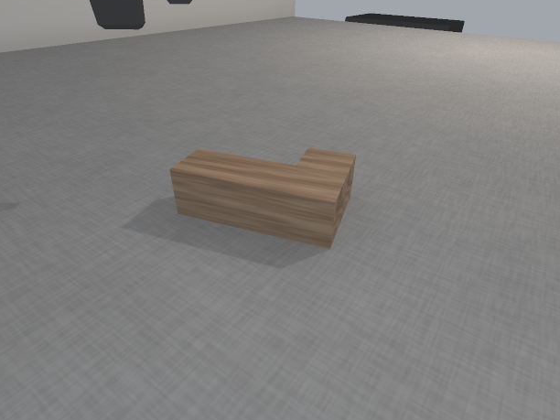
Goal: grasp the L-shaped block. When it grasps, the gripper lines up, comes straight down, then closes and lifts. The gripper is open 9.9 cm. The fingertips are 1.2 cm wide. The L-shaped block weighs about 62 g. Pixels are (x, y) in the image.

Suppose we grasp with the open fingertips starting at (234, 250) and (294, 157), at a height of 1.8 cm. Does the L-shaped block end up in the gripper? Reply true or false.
true
